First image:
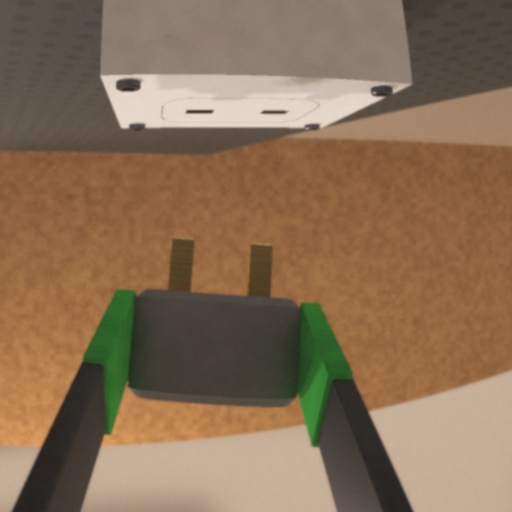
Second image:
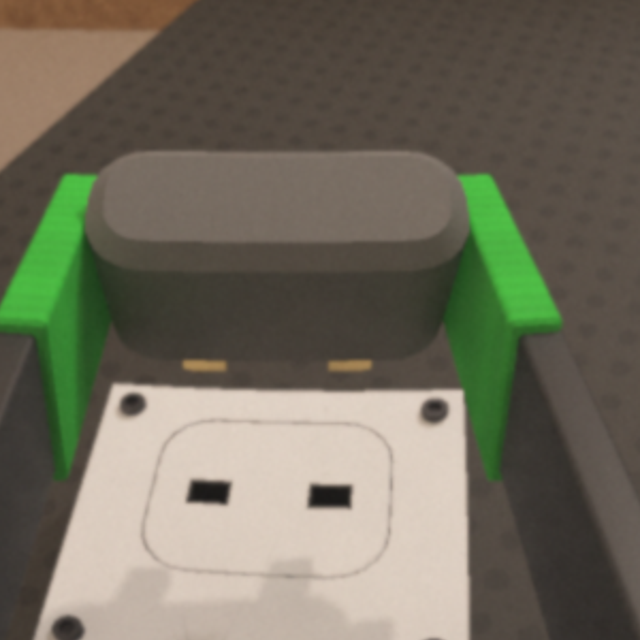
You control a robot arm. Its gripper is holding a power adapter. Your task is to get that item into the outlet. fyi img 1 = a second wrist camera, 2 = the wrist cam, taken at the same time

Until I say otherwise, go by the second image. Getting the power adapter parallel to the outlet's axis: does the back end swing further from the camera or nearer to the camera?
Further
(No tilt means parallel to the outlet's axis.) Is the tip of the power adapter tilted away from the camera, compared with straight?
Yes
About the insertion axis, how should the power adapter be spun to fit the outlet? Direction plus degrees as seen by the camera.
CW 6°
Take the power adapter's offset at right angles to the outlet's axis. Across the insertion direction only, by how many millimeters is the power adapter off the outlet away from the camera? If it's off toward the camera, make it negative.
-0.8 mm
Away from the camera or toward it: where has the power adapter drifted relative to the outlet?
Toward it
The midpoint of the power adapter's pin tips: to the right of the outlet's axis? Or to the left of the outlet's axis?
Right
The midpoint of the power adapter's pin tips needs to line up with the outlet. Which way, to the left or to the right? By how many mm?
5.3 mm left
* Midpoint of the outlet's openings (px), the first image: [237, 111]
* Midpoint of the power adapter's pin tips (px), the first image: [222, 241]
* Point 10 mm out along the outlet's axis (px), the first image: [238, 145]
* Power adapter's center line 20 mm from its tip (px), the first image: [217, 311]
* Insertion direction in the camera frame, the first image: [-0.02, -1.00, 0.03]
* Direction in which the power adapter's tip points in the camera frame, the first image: [0.07, -0.94, 0.33]
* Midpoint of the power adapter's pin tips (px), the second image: [277, 360]
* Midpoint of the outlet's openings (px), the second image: [268, 494]
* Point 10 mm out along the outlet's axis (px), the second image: [262, 463]
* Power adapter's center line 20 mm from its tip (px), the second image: [277, 300]
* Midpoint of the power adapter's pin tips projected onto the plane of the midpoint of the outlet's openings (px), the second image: [298, 493]
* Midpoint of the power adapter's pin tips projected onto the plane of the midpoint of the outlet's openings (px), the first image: [219, 112]
